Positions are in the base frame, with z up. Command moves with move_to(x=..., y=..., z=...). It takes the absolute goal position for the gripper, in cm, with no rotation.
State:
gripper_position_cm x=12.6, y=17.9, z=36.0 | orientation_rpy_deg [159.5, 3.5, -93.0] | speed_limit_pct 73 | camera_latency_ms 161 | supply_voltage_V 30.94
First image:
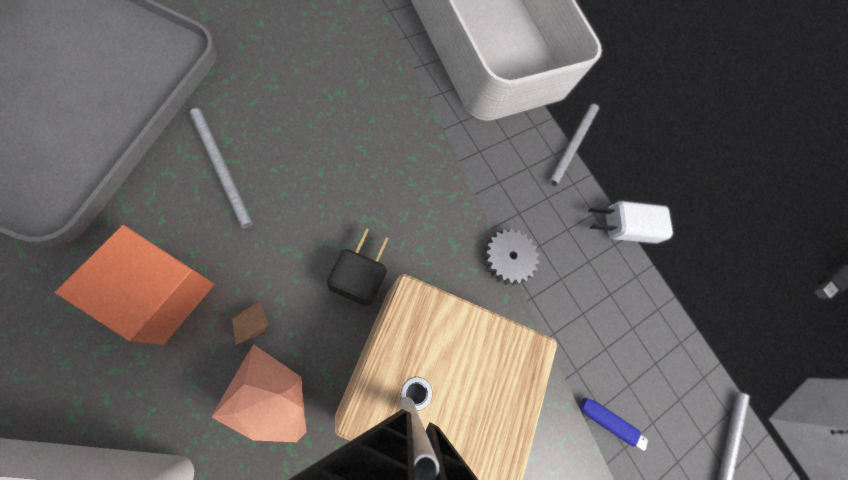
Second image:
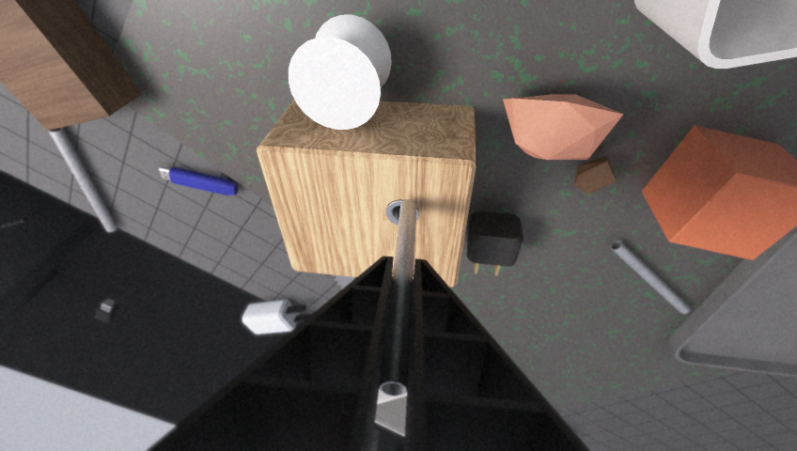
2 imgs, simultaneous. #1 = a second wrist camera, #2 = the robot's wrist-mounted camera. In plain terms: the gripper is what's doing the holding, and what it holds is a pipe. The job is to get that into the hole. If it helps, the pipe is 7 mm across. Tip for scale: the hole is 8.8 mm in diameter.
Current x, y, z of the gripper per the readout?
x=12.6, y=17.9, z=36.0
